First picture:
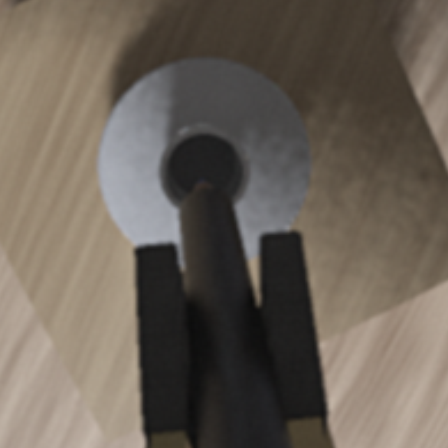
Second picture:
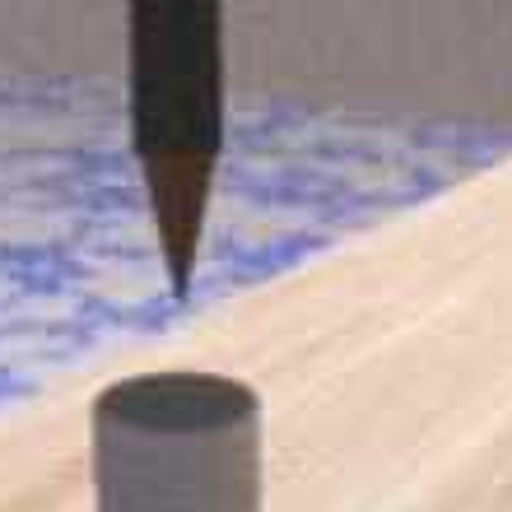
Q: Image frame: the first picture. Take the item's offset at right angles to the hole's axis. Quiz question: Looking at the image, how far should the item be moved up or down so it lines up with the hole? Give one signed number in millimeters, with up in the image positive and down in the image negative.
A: +1.0 mm

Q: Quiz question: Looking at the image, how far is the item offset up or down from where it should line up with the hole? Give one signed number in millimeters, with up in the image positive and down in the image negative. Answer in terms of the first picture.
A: -1.0 mm

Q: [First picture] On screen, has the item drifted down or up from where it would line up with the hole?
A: Down

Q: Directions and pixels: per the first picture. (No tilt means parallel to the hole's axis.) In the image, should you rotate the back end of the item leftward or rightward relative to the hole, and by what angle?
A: Leftward, 2°

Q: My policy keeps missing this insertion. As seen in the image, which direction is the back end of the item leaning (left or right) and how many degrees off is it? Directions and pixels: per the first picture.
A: Right, 2 degrees

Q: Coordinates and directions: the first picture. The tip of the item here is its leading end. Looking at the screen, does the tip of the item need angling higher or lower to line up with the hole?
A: Lower

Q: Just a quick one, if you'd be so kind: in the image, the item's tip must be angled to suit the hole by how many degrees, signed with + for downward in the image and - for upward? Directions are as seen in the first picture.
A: +16°

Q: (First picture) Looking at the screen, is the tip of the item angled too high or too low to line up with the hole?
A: Too high
